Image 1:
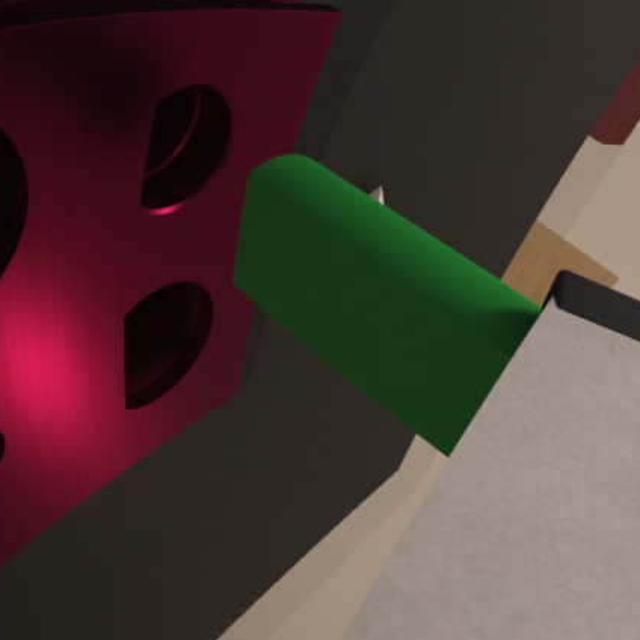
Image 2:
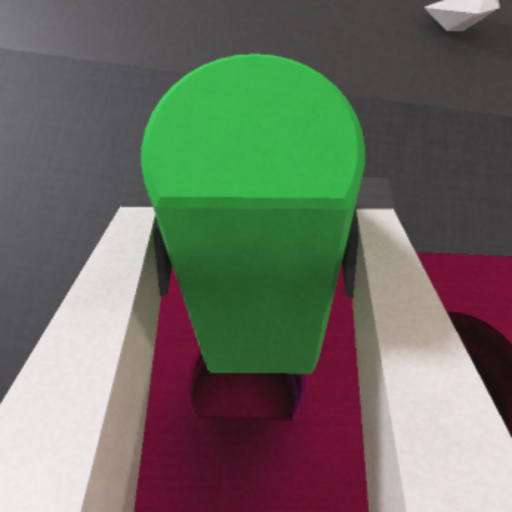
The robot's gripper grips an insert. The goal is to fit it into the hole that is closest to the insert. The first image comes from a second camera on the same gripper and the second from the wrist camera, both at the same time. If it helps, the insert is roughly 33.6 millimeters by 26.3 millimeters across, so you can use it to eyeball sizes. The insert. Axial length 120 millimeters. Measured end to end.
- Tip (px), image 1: [269, 219]
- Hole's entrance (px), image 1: [181, 151]
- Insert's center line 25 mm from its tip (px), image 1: [338, 271]
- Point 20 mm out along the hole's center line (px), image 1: [224, 186]
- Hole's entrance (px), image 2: [247, 381]
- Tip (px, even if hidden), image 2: [261, 336]
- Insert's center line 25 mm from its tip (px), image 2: [260, 313]
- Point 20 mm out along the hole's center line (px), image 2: [252, 362]
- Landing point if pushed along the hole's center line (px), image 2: [252, 372]
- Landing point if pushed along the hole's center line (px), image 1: [188, 154]

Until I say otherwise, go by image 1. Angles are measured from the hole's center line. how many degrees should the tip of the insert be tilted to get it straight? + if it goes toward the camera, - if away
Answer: +7°

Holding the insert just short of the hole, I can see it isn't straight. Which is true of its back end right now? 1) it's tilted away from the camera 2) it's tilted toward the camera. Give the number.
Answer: 2

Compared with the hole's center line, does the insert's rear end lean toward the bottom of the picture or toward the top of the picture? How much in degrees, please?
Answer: 1 degree up

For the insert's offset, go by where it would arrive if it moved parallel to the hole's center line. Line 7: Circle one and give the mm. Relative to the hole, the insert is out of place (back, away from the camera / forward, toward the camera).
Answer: Back, away from the camera, 2.9 mm

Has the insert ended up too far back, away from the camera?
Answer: Yes

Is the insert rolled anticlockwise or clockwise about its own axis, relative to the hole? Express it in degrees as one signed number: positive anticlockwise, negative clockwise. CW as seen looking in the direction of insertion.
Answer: 0

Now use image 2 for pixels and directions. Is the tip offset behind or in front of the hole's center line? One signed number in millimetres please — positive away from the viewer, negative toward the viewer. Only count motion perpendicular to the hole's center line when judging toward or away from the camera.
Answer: 2.8

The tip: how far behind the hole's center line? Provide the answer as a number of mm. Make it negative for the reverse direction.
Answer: 2.8

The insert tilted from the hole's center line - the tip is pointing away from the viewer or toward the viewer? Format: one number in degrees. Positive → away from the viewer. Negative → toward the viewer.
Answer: 6
